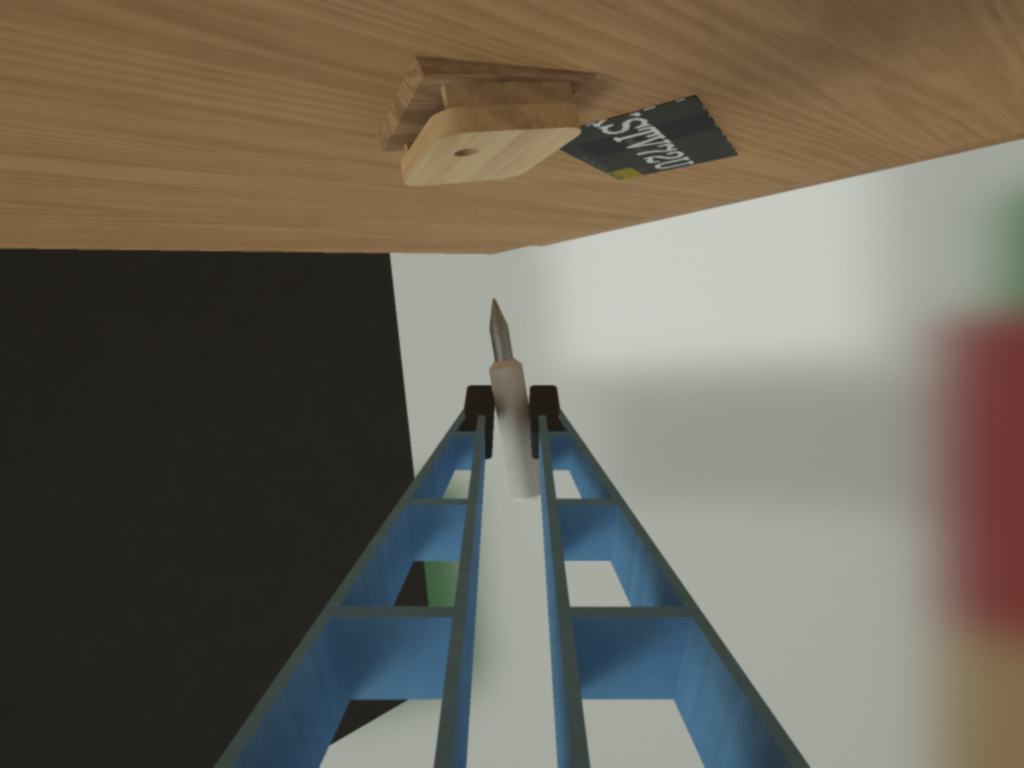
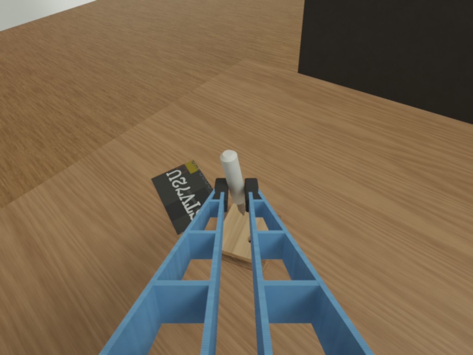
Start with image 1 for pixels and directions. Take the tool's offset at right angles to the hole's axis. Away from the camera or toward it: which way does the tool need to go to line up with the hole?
away
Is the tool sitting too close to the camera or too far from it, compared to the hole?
Too close
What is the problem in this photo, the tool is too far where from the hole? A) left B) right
B
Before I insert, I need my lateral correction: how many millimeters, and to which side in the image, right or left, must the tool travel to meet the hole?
0.7 mm, left
